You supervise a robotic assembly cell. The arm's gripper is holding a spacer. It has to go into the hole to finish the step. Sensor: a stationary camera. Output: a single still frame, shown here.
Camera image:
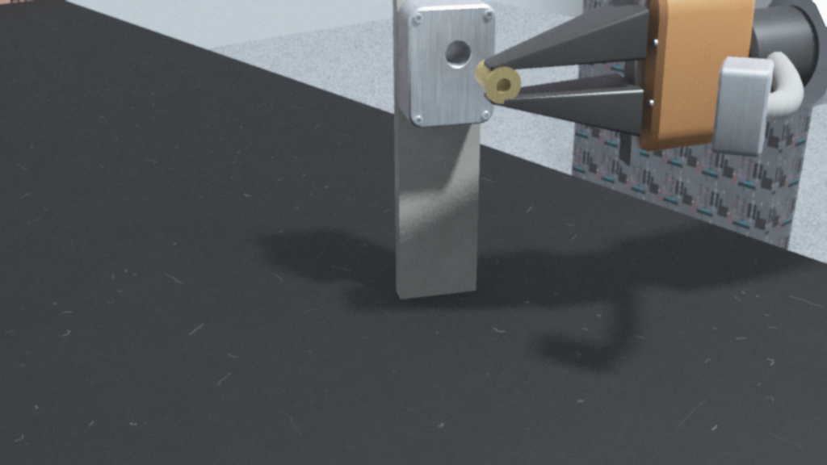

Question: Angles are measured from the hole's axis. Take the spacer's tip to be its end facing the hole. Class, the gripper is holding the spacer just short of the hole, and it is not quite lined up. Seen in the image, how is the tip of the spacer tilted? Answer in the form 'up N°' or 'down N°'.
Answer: up 4°
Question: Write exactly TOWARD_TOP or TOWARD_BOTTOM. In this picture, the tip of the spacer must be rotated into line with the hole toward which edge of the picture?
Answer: TOWARD_BOTTOM
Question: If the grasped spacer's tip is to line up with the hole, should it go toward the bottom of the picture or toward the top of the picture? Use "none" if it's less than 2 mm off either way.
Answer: up
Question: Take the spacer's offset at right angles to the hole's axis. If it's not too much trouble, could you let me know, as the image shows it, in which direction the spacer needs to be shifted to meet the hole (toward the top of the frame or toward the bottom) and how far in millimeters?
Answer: Toward the top of the frame, 3.6 mm
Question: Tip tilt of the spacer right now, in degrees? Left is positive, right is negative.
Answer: +4°
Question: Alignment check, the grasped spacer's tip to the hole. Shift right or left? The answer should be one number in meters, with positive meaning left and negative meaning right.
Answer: 0.0079
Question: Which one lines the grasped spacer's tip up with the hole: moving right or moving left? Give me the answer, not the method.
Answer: left
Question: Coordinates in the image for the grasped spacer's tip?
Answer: (487, 72)
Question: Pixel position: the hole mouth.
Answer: (458, 53)
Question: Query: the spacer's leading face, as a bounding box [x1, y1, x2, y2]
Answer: [474, 59, 499, 85]
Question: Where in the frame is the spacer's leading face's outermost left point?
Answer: (474, 73)
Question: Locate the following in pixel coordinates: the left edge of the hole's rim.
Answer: (445, 54)
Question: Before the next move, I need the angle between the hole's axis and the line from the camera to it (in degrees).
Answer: 21
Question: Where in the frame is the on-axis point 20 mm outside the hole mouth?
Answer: (467, 61)
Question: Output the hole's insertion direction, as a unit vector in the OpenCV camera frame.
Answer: [-0.23, -0.39, 0.89]
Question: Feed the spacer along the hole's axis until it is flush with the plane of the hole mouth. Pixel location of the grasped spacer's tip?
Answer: (471, 59)
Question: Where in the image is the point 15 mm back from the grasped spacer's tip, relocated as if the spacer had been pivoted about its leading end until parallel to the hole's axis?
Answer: (495, 78)
